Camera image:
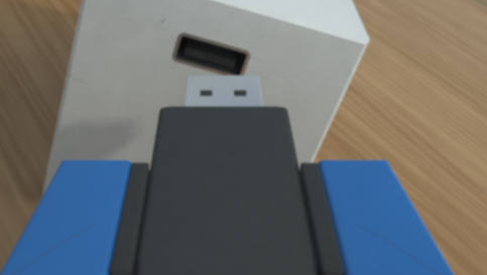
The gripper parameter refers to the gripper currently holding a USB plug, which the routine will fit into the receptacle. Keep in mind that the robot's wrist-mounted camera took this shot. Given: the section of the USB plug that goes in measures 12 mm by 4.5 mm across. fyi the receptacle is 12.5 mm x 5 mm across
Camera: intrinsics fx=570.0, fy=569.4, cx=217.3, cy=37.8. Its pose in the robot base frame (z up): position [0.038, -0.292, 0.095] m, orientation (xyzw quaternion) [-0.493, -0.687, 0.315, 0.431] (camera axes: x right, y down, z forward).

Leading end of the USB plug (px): [222, 86]
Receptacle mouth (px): [211, 56]
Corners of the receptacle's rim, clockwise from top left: [181, 35], [247, 53], [239, 76], [174, 58]
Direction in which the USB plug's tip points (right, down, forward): [0.00, -0.45, 0.89]
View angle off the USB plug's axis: 31.6°
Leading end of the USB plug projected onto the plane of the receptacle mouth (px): [225, 54]
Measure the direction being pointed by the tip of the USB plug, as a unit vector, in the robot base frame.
[-0.99, -0.15, 0.00]
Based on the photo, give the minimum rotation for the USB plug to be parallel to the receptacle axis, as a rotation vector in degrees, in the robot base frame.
[0, 0, -3]
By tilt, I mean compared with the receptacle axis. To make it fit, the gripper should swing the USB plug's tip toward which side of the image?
Right
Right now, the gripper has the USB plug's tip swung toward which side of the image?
Left
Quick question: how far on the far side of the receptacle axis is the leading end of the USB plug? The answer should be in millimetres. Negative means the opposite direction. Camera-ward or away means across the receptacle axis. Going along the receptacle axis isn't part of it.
-0.6
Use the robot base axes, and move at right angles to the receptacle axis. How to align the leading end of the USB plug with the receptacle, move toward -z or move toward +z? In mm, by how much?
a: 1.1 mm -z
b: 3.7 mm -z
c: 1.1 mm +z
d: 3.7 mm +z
a
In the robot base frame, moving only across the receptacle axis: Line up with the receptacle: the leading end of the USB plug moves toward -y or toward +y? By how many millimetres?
-y, 2.3 mm
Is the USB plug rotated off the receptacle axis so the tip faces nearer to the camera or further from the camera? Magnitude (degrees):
Nearer, 0.6°
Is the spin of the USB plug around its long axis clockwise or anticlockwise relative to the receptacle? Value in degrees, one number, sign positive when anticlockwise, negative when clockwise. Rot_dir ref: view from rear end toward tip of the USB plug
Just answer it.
16.4
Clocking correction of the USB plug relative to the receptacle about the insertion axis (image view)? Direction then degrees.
CW 16.4 deg
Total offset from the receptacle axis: 2.6 mm
